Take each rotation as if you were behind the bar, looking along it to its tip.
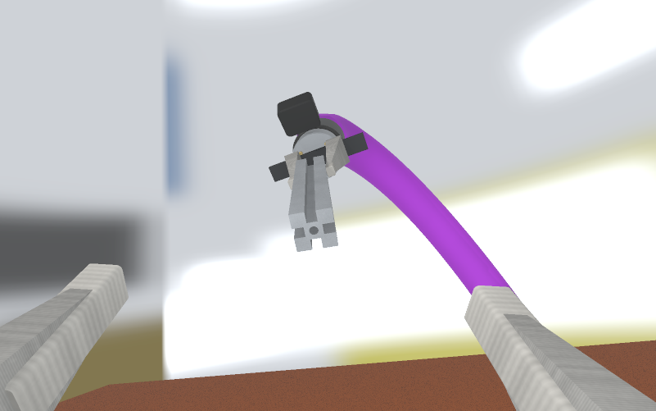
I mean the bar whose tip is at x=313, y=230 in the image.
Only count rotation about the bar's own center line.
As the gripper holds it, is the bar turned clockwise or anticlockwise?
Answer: Anticlockwise

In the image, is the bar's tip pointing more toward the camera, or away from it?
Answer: Toward
